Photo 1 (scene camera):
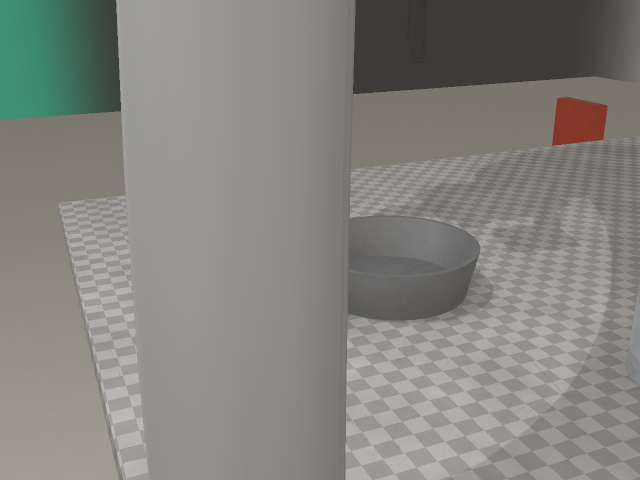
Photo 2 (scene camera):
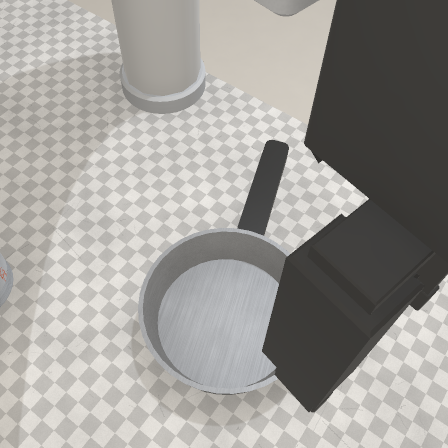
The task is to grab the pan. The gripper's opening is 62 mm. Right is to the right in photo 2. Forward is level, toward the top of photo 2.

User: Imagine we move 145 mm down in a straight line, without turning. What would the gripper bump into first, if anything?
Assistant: Nothing
